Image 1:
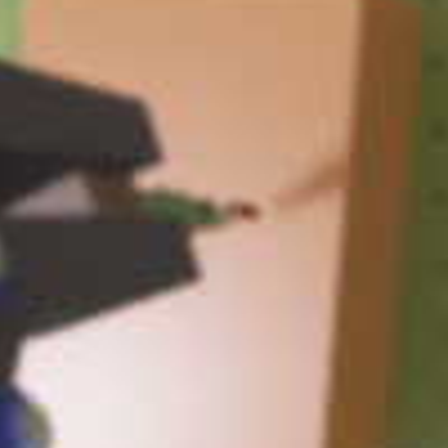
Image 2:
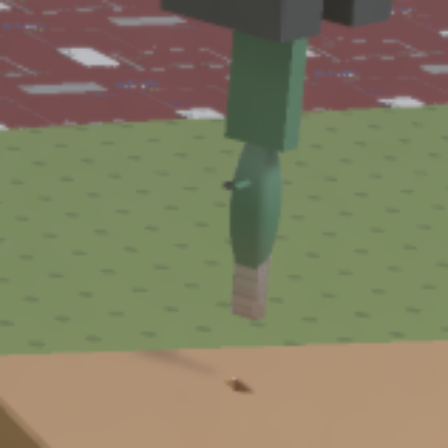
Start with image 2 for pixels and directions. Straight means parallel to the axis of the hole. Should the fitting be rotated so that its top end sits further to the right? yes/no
yes
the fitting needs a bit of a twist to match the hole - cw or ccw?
cw
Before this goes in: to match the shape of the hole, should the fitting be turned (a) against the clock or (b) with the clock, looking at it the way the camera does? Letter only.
b
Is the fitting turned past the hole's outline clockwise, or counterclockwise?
counterclockwise
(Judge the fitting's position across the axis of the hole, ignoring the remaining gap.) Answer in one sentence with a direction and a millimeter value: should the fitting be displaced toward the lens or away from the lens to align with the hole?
It should be displaced 1.9 mm toward the lens.
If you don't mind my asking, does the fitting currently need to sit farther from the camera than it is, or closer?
closer
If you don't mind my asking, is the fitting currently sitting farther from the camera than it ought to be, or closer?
farther
